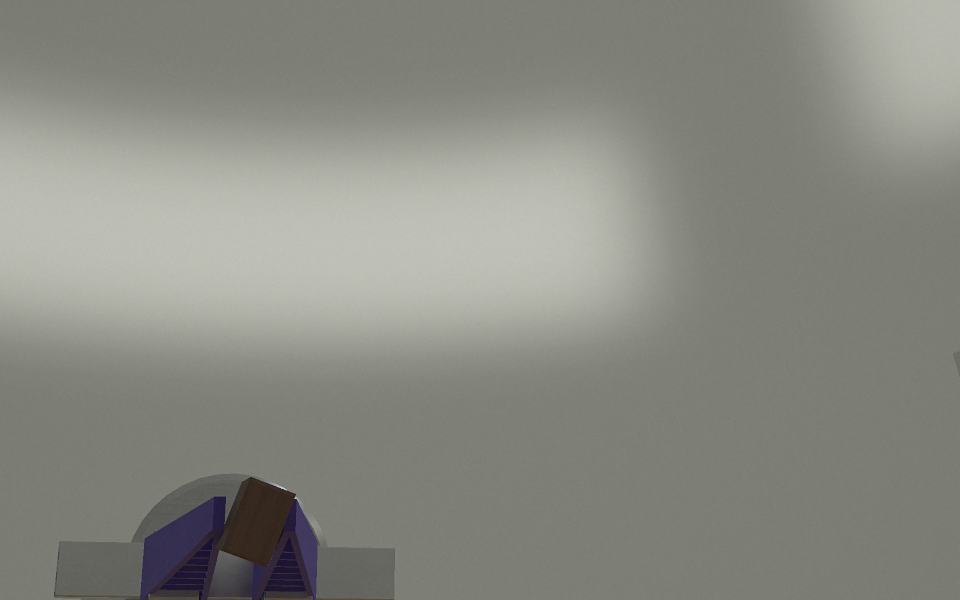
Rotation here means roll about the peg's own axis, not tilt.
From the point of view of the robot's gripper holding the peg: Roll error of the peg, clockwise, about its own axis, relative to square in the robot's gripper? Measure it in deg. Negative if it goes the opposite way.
-19

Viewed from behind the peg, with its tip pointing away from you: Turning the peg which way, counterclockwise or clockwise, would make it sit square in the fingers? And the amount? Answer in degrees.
clockwise, 19 degrees

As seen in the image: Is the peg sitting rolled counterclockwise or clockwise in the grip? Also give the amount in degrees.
clockwise, 19 degrees

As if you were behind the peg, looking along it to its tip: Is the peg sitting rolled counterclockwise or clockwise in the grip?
counterclockwise
